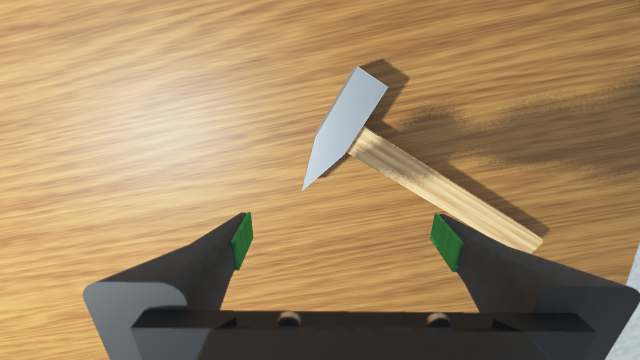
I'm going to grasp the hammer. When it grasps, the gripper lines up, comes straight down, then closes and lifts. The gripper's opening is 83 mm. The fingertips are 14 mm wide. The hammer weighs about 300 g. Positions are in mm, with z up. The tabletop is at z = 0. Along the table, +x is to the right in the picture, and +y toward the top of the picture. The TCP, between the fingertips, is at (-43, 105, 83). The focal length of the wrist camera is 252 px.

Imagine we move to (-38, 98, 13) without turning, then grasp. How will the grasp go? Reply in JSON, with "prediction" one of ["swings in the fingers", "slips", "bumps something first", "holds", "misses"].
{"prediction": "bumps something first"}

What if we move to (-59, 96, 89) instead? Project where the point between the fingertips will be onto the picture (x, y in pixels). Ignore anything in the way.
(308, 249)

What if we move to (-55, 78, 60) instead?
(318, 245)
